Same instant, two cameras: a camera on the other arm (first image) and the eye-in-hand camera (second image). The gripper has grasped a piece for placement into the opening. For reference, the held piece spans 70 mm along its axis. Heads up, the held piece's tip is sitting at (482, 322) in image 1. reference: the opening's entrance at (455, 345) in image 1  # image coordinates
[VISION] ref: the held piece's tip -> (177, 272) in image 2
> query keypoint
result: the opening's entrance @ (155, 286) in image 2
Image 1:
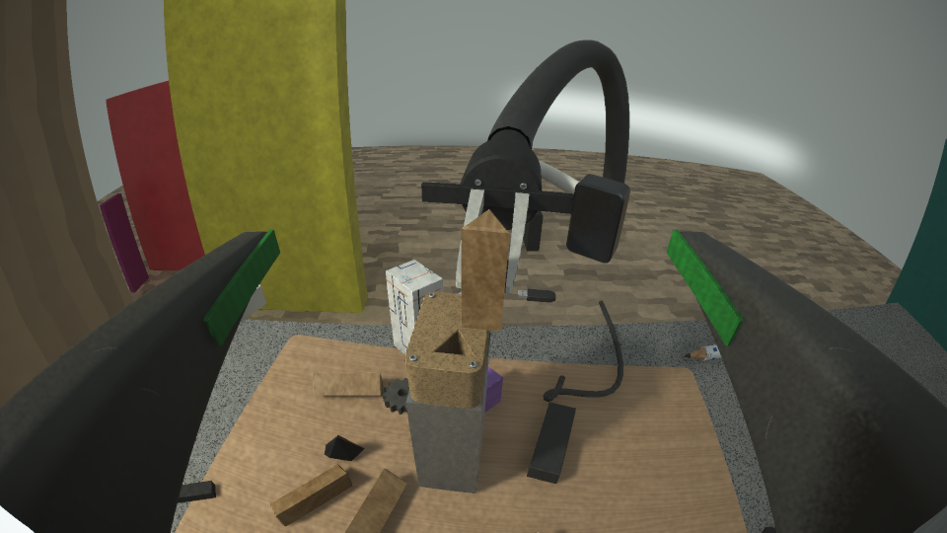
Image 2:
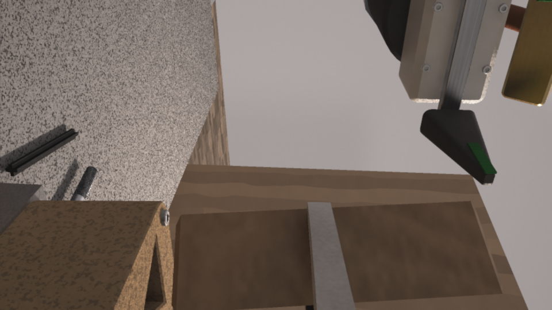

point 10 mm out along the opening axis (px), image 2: (193, 287)
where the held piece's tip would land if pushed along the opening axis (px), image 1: (482, 333)
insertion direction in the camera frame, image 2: [-1.00, 0.00, 0.02]
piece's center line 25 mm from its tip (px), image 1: (483, 291)
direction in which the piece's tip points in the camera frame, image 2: [-1.00, 0.04, -0.06]
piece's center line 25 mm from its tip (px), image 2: (288, 266)
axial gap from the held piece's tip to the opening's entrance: 9.4 mm
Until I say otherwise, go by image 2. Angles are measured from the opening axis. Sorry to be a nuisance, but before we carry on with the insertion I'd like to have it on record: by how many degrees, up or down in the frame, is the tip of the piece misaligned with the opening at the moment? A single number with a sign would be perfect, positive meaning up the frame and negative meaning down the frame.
-3.6°
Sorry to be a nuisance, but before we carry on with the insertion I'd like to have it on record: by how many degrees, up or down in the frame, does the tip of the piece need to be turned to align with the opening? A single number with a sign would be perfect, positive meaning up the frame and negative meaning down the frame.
+3.6°
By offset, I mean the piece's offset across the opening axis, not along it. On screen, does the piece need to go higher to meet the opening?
No
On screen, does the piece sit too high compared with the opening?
Yes
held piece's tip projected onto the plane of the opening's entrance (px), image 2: (135, 271)
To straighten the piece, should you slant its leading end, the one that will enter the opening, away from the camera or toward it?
away
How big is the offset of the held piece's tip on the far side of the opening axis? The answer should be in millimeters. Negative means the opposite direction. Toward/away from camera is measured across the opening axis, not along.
-18.0
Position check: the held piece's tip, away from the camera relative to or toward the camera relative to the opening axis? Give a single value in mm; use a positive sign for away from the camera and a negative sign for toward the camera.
-18.0
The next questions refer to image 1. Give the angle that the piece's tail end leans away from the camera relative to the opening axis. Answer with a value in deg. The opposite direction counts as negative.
-5.3
